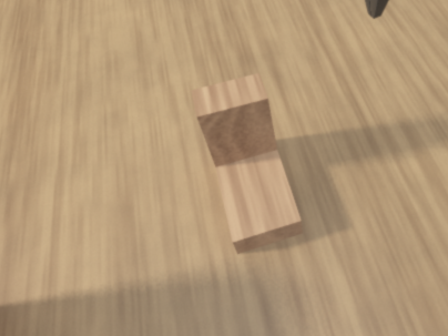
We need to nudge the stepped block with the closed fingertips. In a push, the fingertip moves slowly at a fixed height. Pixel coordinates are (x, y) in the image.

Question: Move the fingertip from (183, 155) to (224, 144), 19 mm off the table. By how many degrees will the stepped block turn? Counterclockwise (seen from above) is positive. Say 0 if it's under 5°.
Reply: -15
